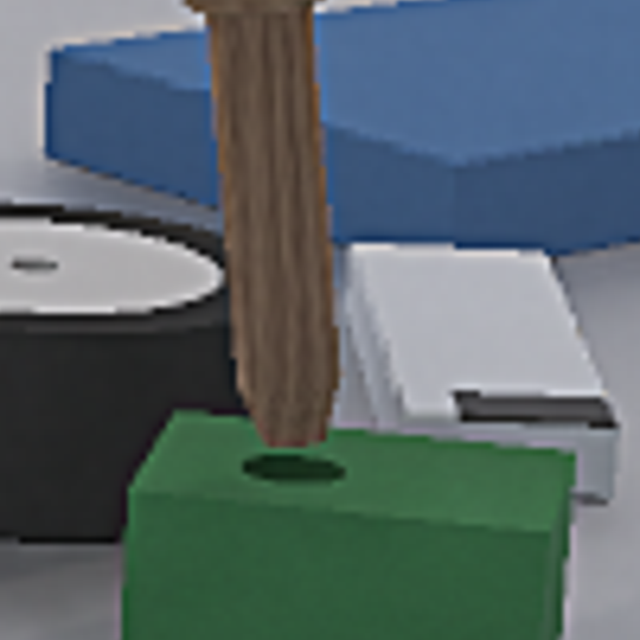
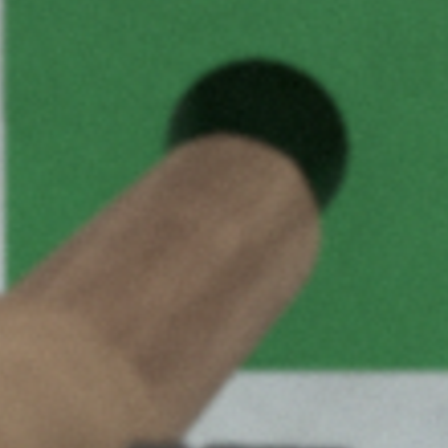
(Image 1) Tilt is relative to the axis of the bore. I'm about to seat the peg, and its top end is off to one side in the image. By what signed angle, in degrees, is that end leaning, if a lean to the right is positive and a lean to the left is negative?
-8°

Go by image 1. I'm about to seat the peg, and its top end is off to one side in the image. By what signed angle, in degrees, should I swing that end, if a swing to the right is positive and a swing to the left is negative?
8°

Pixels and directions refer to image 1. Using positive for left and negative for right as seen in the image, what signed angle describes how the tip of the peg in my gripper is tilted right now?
-8°

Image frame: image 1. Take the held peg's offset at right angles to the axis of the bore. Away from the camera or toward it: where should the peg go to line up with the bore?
Away from it

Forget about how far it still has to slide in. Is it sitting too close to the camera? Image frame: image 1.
Yes
